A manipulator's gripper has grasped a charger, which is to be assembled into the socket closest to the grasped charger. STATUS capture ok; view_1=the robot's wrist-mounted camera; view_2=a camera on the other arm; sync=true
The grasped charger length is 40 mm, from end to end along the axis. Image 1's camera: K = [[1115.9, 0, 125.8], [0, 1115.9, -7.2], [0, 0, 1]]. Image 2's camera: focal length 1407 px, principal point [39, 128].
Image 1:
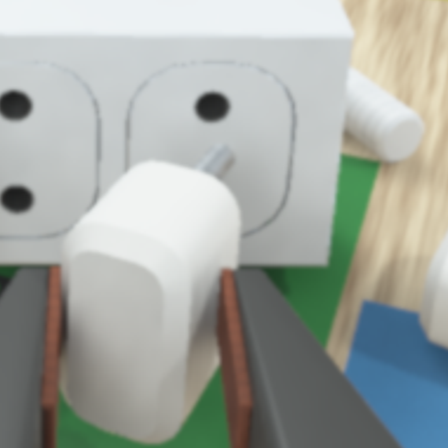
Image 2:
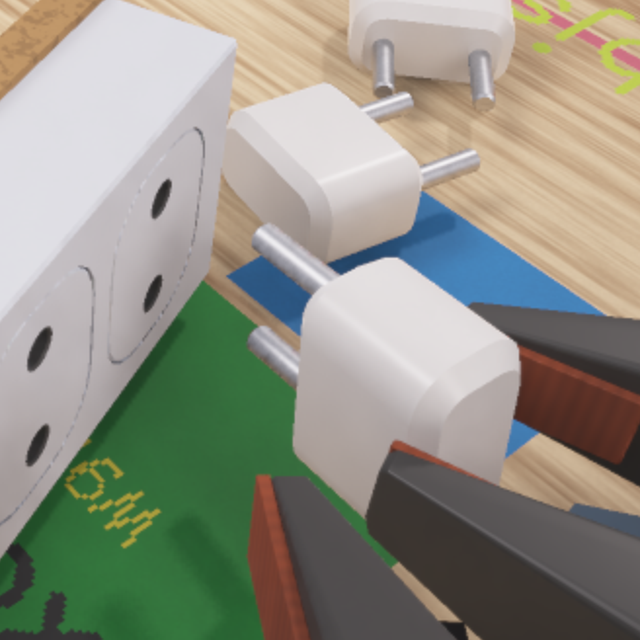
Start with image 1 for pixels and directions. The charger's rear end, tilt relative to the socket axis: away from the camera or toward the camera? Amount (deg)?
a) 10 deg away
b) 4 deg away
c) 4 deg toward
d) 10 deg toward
d

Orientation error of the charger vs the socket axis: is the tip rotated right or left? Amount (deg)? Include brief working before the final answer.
Tip at [219, 208]
30 mm back along its center line: [143, 307]
If it were straight, that would be at [239, 338]
The difference has a component of 90.4 px left
At about 7.33 px/mm, that's 90.4 / 7.33 = 12.3 mm
Its rear end leans asin(12.3 / 30) = 24° that way, so its tip points right
=> Right, 24 deg
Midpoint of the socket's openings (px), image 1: [209, 154]
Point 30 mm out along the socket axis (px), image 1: [226, 264]
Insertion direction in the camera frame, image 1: [-0.02, -0.41, 0.91]
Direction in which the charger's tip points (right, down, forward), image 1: [0.42, -0.29, 0.86]
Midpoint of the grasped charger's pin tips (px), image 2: [258, 287]
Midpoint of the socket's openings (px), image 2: [157, 247]
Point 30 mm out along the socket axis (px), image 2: [350, 327]
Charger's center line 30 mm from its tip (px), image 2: [413, 414]
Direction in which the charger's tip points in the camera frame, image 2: [-0.55, -0.46, 0.70]
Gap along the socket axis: 16.1 mm
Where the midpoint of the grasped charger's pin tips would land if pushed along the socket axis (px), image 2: [157, 245]
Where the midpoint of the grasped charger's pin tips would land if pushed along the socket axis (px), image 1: [210, 153]
